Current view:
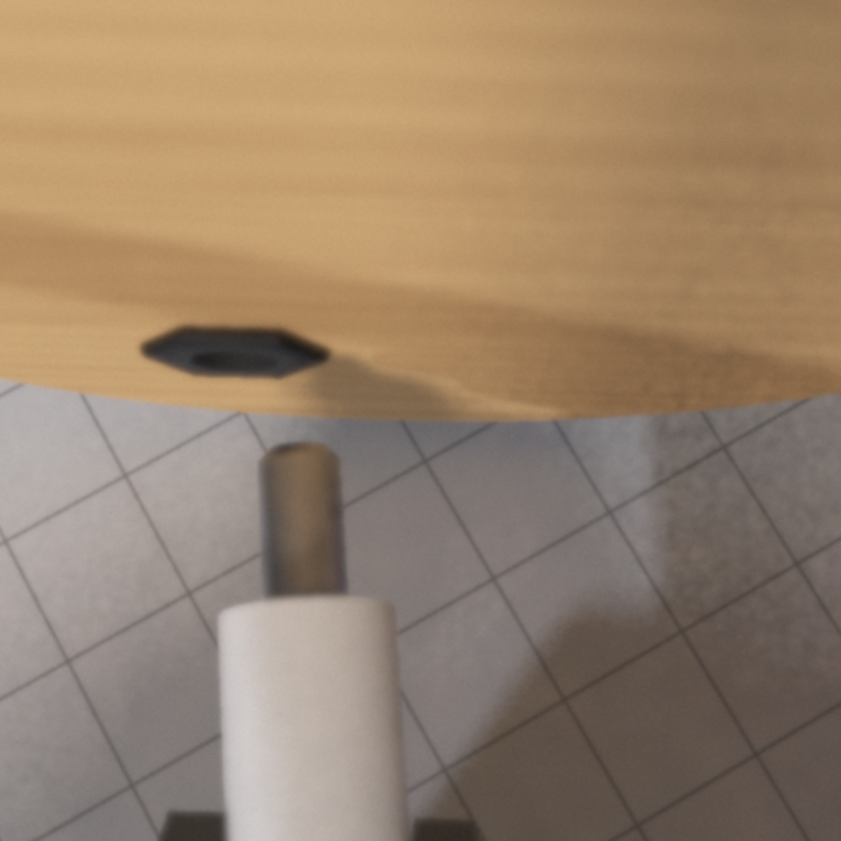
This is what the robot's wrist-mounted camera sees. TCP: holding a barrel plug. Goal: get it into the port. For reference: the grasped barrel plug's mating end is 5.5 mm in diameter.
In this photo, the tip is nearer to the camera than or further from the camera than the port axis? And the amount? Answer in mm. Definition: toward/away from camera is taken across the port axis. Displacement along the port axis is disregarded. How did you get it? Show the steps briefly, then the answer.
Tip at (298, 449), port at (234, 361)
Gap along the axis ≈ 6.9 mm
Pushed straight in, it lands at (301, 349)
Its miss has a component of 13.5 px nearer to the camera
Scale that way ≈ 3.32 px/mm
Offset = 13.5 / 3.32 = 4.1 mm
Answer: Nearer, 4.1 mm
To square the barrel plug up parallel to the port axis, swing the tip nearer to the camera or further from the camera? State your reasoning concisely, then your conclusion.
If it were straight, the barrel plug would be seen about 79° from end-on
It's seen about 76° from end-on
Its back end leans 79 - 76 = 3° nearer to the camera, so its tip points further from the camera
Answer: Nearer
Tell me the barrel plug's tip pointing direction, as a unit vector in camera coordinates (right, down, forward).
[-0.05, -0.94, 0.33]
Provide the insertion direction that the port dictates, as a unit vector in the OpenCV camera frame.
[0.03, -0.96, 0.27]
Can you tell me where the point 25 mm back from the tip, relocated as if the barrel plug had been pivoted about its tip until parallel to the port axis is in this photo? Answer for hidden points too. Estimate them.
(285, 836)
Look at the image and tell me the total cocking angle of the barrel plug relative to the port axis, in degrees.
6°
